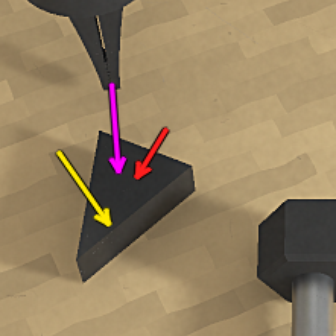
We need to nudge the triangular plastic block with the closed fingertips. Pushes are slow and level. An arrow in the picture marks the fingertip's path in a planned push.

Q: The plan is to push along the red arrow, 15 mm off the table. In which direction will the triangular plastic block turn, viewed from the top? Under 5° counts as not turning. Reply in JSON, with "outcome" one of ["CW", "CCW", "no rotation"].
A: {"outcome": "no rotation"}
